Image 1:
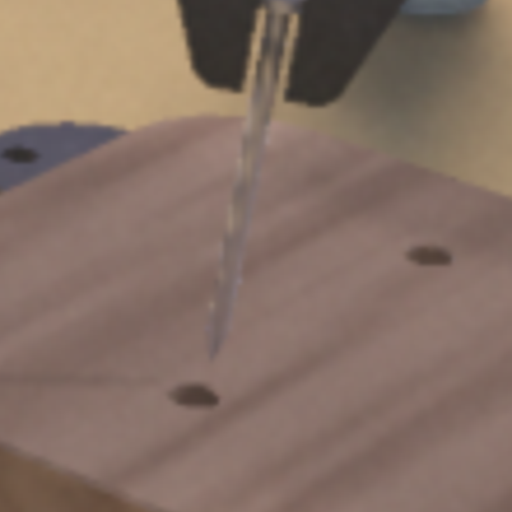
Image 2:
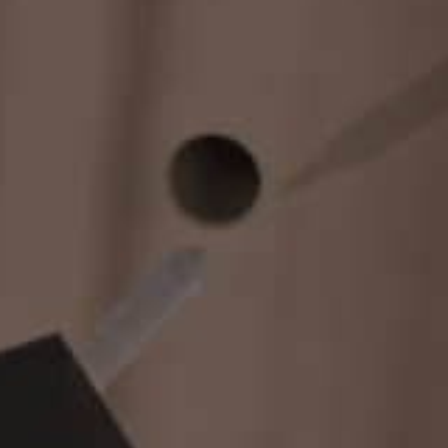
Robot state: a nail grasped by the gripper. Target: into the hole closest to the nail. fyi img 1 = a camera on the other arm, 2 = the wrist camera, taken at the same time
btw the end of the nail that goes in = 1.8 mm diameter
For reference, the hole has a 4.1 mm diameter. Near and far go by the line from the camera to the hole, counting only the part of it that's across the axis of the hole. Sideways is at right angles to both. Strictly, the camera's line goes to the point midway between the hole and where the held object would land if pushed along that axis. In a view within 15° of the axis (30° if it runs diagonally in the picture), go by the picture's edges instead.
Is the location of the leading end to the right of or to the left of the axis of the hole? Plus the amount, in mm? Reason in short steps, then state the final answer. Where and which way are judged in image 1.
Leading end at [211, 360], hole at [194, 394]
Gap along the axis ≈ 2.1 mm
Pushed straight in, it lands at [208, 383]
Its miss has a component of 12.9 px to the right
Scale that way ≈ 12.71 px/mm
Offset = 12.9 / 12.71 = 1.0 mm
Final answer: 1.0 mm right

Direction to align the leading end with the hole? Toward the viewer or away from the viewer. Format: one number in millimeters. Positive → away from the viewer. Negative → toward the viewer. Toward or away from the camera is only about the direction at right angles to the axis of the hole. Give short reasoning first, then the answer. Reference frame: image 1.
Image 1: leading end at [211, 360], hole at [194, 394]
Image 2: leading end at [203, 250], hole at [213, 181]
Let g be the gap along the axis, d the offset away from image 1's camera, and s the offset to the right in image 1
s ≈ 1.0 mm
In image 1 it looks 2.8 mm out along the axis: 0.89 g + 0.45 d = 2.8
In image 2 it looks 1.2 mm across the axis (right is positive): 0.81 d - 0.59 s = 1.2
Solving: g = 2.0 mm, d = 2.2 mm
Final answer: -2.2

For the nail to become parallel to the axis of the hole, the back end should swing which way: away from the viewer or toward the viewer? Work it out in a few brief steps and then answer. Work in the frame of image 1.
Leading end at [211, 360]
30 mm back along its center line: [277, 20]
If it were straight, that would be at [250, 3]
The difference has a component of 12.3 px toward the viewer
At about 4.72 px/mm, that's 12.3 / 4.72 = 2.6 mm
Its back end leans asin(2.6 / 30) = 5° that way, so its leading end points away from the viewer
Final answer: Away

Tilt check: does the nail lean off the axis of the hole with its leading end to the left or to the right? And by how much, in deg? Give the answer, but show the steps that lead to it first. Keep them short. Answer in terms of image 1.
Leading end at [211, 360]
30 mm back along its center line: [277, 20]
If it were straight, that would be at [250, 3]
The difference has a component of 28.4 px to the right
At about 13.48 px/mm, that's 28.4 / 13.48 = 2.1 mm
Its back end leans asin(2.1 / 30) = 4° that way, so its leading end points to the left
Final answer: 4° left
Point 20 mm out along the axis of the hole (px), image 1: [219, 161]
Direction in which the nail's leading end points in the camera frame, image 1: [-0.13, 0.84, 0.53]
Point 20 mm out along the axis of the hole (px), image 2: [103, 366]
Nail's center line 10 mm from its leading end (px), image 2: [127, 328]
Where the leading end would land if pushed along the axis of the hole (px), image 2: [213, 233]

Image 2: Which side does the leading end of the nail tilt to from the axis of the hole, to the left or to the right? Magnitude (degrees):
6° right

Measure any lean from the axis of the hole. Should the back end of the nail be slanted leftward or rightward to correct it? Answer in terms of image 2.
It should be slanted rightward.
